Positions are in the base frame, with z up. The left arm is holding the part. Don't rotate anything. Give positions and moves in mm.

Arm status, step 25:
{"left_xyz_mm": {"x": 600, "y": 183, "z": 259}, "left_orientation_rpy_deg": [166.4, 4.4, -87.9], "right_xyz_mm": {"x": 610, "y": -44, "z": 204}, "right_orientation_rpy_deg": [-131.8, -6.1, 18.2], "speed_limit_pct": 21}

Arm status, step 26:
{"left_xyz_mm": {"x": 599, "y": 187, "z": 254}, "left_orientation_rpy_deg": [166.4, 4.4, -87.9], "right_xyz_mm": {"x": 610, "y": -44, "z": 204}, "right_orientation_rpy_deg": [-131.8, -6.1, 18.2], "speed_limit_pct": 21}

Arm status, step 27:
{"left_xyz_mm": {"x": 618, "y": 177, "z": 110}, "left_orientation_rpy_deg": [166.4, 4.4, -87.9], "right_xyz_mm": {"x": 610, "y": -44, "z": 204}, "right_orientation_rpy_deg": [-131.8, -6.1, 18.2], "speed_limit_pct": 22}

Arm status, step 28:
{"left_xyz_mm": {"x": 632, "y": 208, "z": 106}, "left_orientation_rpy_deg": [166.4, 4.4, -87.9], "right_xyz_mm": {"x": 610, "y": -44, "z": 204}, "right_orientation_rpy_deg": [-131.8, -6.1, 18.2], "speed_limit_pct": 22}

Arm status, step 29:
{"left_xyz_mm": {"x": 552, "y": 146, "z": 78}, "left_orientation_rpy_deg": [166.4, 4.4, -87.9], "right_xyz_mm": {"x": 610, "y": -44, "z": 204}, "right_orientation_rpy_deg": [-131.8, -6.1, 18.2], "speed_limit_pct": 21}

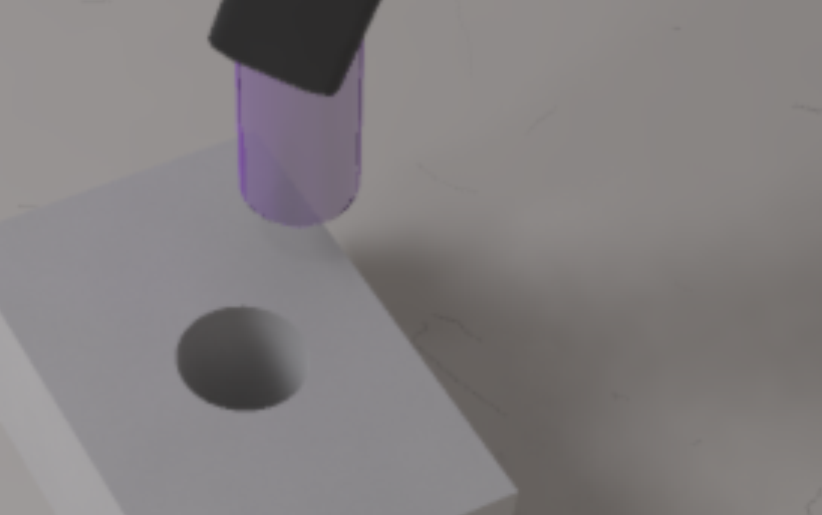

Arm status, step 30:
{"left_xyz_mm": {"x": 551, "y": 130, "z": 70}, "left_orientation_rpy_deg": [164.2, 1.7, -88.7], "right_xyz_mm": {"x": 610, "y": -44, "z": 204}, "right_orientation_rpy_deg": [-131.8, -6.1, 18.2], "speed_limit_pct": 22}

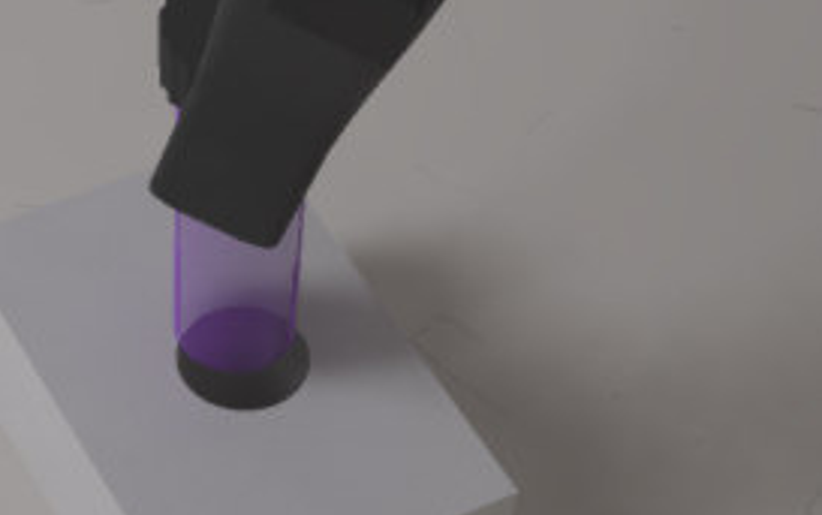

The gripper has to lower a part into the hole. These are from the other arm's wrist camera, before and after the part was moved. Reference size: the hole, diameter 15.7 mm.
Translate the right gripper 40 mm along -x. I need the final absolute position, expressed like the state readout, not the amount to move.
{"x": 570, "y": -44, "z": 204}
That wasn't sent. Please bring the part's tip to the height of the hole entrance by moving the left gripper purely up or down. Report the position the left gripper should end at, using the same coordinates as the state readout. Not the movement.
{"x": 551, "y": 130, "z": 69}
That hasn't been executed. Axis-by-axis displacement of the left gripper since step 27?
{"x": -67, "y": -47, "z": -40}
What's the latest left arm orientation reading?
[164.2, 1.7, -88.7]
